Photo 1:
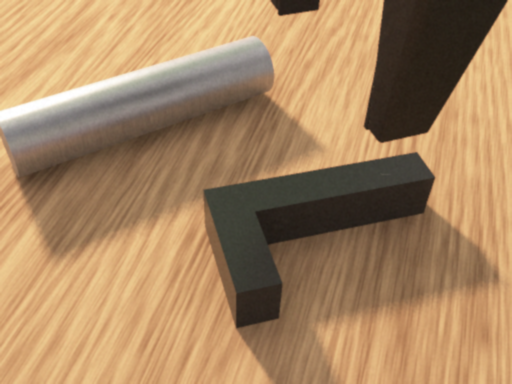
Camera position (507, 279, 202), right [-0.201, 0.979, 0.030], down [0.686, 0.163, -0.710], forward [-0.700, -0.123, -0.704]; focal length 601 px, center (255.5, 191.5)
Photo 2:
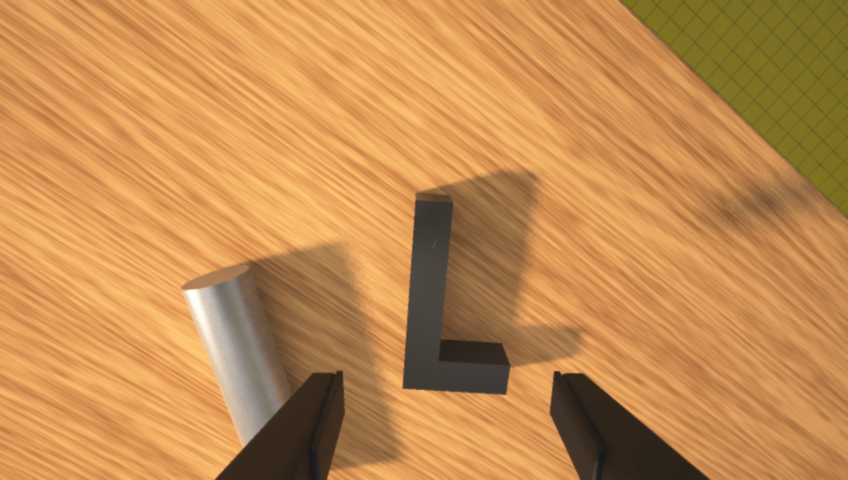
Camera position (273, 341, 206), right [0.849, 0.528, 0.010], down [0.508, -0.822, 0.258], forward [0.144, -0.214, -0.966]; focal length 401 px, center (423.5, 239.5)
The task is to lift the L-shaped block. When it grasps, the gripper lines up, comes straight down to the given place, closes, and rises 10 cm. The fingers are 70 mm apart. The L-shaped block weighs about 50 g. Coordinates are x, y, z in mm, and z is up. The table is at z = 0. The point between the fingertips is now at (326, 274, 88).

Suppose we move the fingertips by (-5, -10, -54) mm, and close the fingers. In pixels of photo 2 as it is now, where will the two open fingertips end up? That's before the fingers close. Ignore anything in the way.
(344, 331) and (493, 332)

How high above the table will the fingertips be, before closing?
35 mm

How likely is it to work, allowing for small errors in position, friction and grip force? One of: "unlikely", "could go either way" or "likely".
unlikely

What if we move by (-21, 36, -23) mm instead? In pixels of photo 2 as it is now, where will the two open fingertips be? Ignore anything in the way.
(352, 252) and (544, 253)

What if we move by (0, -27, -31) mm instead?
(327, 392) and (491, 393)
